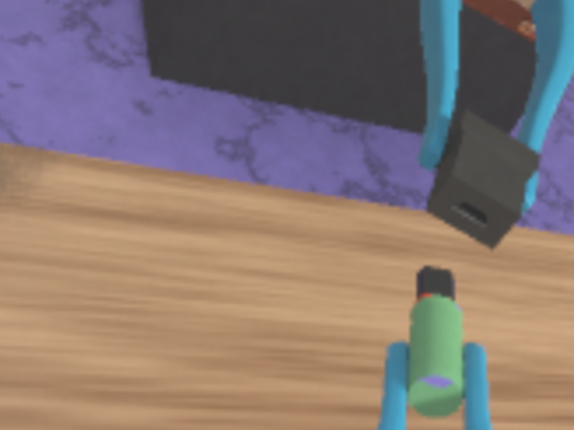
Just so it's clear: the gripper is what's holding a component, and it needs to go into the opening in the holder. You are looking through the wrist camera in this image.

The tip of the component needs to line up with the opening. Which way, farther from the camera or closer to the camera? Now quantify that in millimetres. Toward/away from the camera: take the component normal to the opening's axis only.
0.7 mm farther
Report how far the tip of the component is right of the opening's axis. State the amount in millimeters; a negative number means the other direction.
-4.0
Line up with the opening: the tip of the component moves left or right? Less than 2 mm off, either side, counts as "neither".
Right
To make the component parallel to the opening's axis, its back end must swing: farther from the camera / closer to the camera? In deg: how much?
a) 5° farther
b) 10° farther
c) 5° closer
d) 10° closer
b
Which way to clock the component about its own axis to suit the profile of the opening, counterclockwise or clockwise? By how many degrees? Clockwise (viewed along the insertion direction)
Can't tell exactly from this view: probably between 31° clockwise and 2° clockwise. I'd look again from closer, or from another side.
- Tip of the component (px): [437, 271]
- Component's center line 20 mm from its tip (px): [436, 337]
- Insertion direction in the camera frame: [0.18, -0.47, 0.86]
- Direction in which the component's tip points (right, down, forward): [0.01, -0.34, 0.94]
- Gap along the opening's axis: 20.6 mm
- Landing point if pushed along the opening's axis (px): [454, 205]
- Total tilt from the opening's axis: 13°
